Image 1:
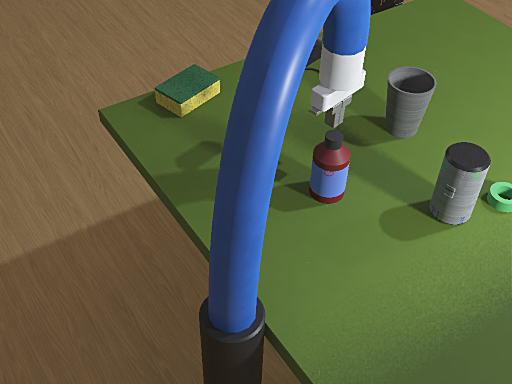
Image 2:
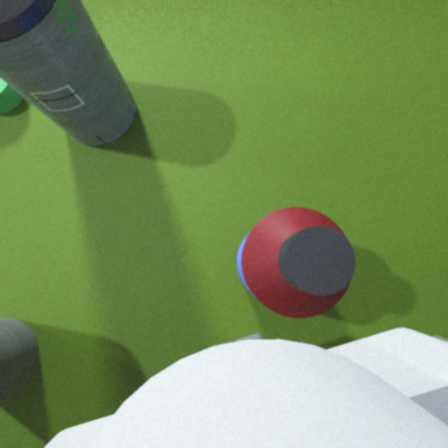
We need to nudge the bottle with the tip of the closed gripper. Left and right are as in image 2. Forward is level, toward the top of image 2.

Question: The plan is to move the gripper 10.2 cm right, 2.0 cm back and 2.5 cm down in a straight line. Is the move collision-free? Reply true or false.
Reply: true
